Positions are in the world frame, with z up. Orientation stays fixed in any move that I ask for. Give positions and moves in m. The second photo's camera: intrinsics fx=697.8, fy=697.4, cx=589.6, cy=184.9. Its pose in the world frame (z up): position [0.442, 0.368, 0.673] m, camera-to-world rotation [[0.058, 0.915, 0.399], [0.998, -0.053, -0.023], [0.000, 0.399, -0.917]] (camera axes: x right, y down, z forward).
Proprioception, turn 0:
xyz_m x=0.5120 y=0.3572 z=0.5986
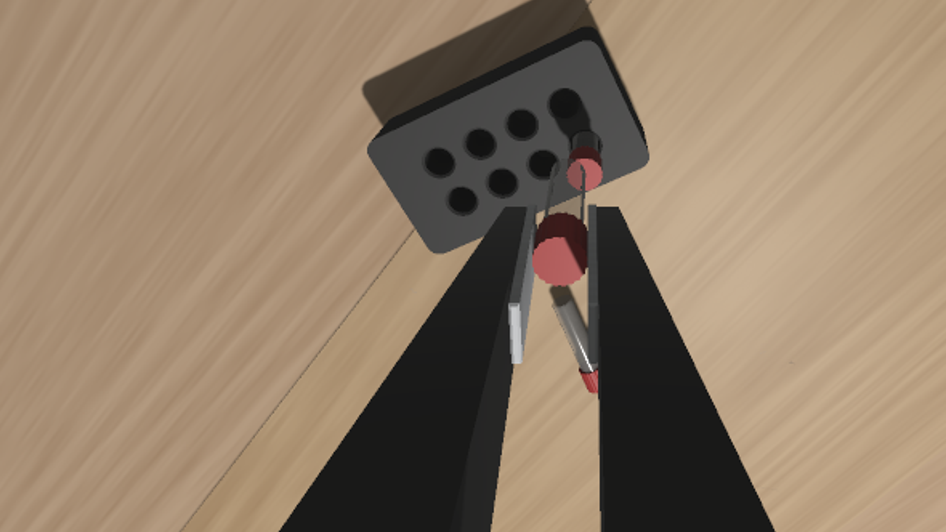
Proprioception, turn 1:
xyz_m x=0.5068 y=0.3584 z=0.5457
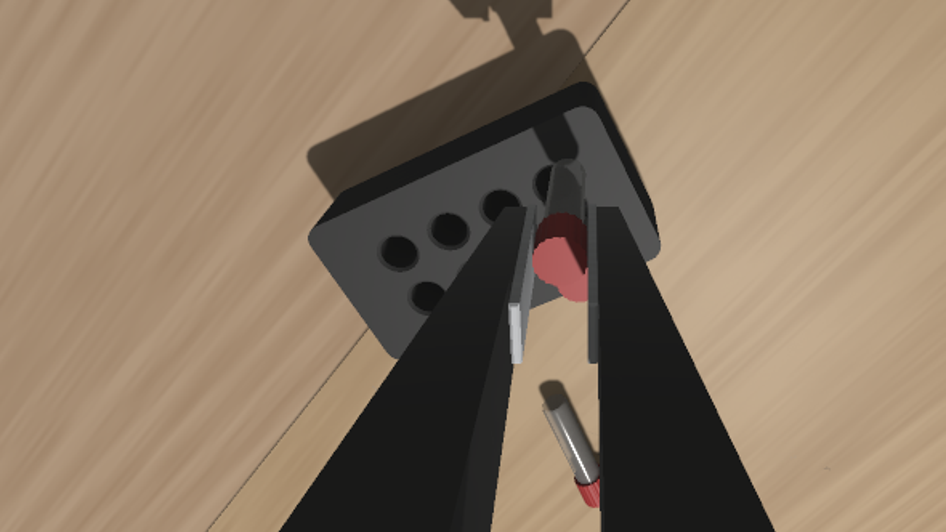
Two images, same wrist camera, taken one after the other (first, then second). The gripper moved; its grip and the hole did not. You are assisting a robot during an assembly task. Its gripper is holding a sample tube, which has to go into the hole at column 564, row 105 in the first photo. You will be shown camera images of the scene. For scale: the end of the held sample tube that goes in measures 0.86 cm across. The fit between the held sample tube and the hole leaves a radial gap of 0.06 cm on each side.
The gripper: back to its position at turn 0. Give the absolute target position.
x=0.5120 y=0.3572 z=0.5986
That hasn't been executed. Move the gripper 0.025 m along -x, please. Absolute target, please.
x=0.4818 y=0.3584 z=0.5457
